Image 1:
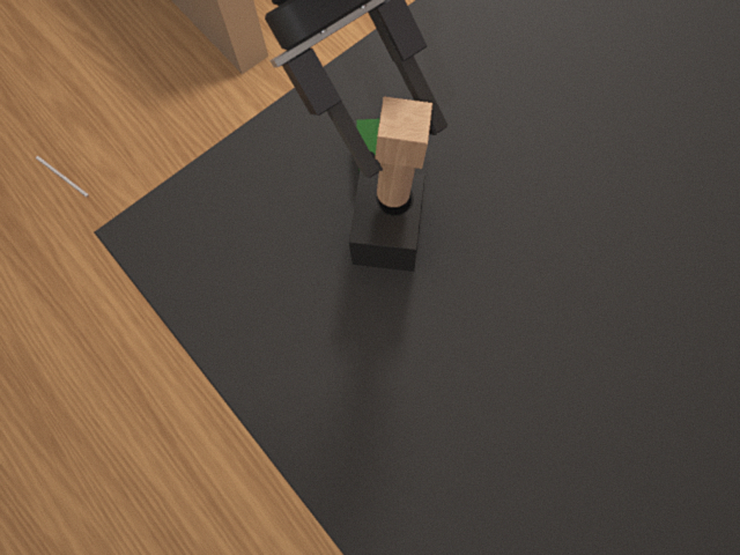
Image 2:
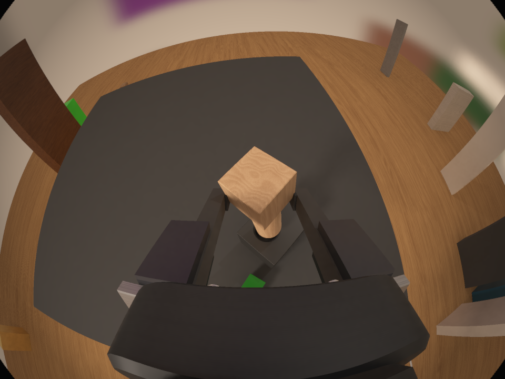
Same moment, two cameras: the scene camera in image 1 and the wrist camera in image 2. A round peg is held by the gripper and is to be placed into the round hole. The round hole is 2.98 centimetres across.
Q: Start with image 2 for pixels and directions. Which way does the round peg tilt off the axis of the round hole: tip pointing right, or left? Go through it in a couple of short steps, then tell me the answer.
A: Tip at [268, 226]
50 mm back along its center line: [264, 209]
If it were straight, that would be at [270, 209]
The difference has a component of 5.7 px left
At about 1.1 px/mm, that's 5.7 / 1.1 = 5.2 mm
Its tail end leans asin(5.2 / 50) = 6° that way, so its tip points right
Answer: Right

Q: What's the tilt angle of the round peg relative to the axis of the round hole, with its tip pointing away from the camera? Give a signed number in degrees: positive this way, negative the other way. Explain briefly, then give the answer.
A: If it were straight, the round peg would be seen about 18° from end-on
It's seen about 18° from end-on
Its tail end leans 18 - 18 = 0°
Answer: 0

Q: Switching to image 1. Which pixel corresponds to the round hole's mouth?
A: [395, 199]

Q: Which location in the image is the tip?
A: [393, 193]

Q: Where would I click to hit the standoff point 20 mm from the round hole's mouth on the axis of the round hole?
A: [395, 189]

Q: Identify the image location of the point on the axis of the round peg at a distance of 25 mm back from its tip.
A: [395, 178]

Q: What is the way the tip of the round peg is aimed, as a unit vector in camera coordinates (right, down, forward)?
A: [-0.05, 0.41, 0.91]

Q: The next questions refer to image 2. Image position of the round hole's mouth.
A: [266, 228]

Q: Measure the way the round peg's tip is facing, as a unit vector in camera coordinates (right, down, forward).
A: [0.15, 0.47, 0.87]

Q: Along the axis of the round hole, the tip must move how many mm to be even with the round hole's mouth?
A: 12.7 mm

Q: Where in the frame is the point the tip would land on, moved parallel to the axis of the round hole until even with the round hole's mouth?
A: [268, 229]

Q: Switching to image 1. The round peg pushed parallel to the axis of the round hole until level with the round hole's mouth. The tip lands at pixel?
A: [393, 199]

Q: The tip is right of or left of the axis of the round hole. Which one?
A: Left
